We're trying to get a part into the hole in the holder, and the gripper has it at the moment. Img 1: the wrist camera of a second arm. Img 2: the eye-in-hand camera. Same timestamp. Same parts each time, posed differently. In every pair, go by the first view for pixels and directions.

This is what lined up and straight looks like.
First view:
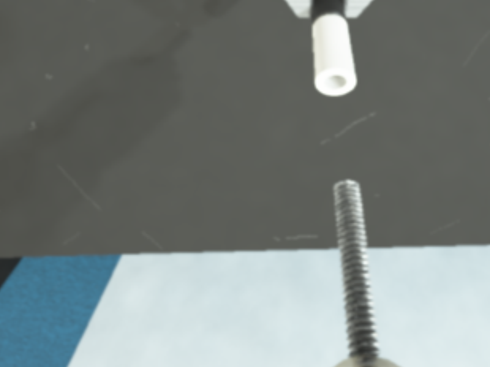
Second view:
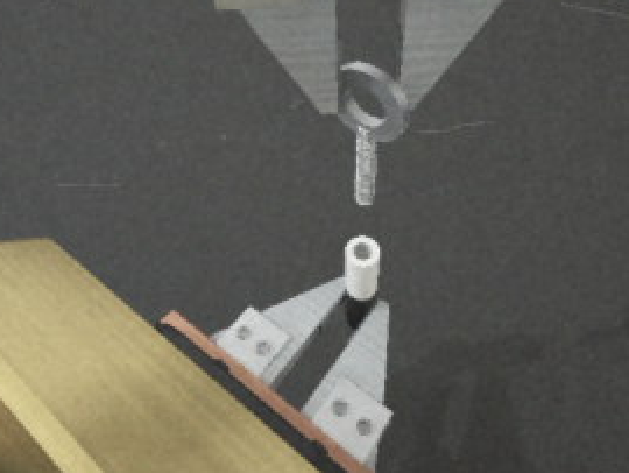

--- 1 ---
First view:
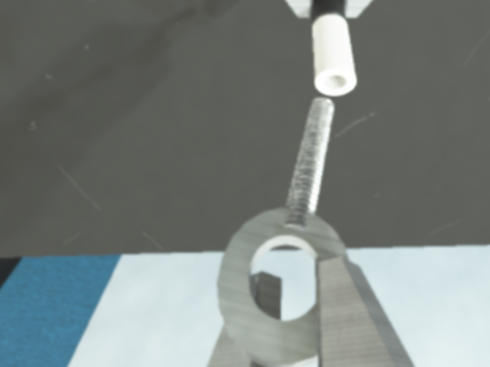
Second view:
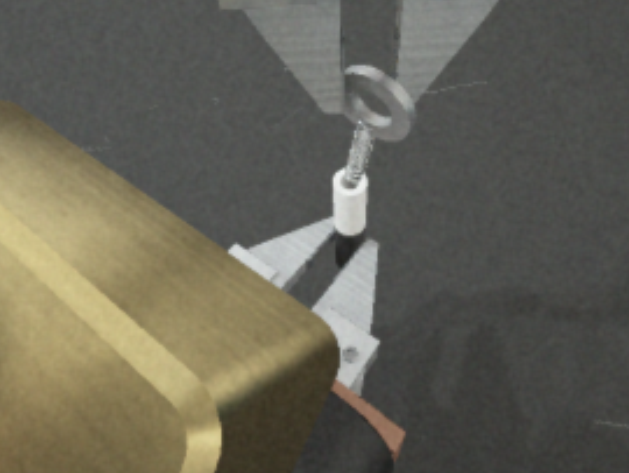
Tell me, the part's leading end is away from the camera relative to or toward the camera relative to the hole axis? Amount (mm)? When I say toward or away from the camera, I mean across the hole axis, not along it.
toward, 4.5 mm

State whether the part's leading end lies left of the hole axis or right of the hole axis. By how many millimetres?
left, 3.4 mm
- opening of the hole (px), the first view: [335, 82]

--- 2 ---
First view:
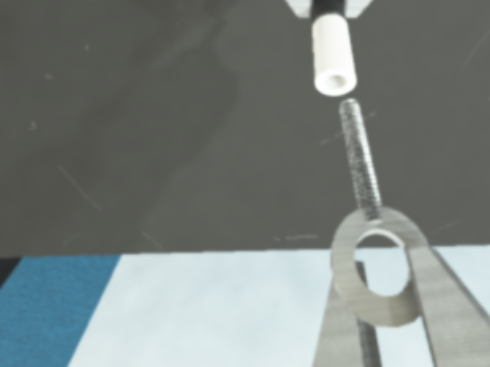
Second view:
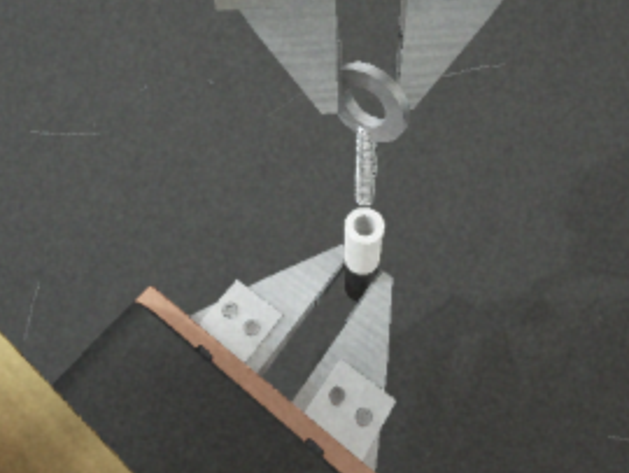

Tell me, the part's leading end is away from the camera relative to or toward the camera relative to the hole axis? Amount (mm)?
away, 5.8 mm

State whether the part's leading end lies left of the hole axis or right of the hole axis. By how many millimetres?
right, 2.6 mm
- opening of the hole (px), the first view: [335, 82]
